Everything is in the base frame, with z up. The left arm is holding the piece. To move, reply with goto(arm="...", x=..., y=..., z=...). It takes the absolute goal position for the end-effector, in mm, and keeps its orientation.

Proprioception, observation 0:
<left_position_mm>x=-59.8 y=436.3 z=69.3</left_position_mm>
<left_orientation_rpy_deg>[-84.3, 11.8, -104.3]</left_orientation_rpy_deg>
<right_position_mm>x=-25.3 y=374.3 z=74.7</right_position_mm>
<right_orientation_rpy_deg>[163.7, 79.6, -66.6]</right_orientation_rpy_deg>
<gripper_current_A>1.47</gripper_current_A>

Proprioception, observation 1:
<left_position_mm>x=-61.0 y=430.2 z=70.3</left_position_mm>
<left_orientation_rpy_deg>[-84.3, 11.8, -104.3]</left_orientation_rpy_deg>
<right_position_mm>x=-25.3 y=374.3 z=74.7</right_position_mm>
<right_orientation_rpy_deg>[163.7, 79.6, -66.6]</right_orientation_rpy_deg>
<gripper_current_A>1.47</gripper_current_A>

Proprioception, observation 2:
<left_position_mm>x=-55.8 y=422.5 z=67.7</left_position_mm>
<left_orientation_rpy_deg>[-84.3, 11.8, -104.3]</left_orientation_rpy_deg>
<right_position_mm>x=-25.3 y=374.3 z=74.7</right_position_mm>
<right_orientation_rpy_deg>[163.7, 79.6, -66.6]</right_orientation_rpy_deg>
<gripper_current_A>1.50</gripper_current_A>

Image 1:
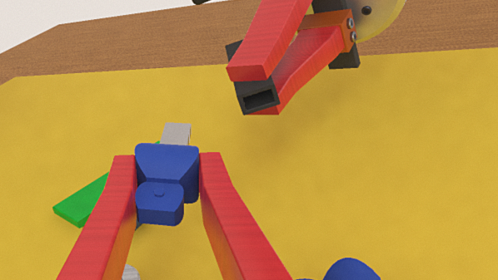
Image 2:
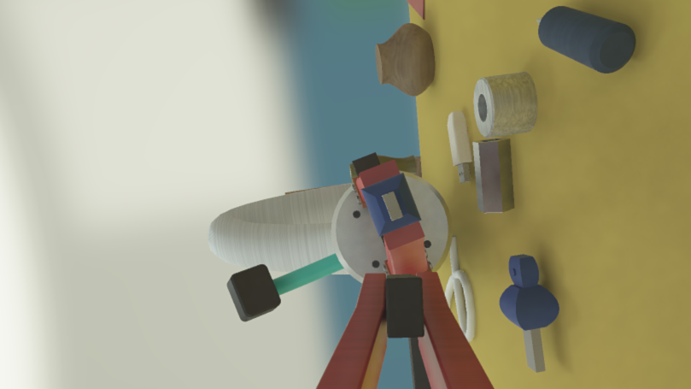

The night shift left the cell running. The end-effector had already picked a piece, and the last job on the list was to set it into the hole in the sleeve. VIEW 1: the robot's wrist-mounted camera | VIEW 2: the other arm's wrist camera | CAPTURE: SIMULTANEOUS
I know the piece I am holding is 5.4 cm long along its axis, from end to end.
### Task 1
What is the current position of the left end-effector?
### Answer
x=-55.8 y=422.5 z=67.7
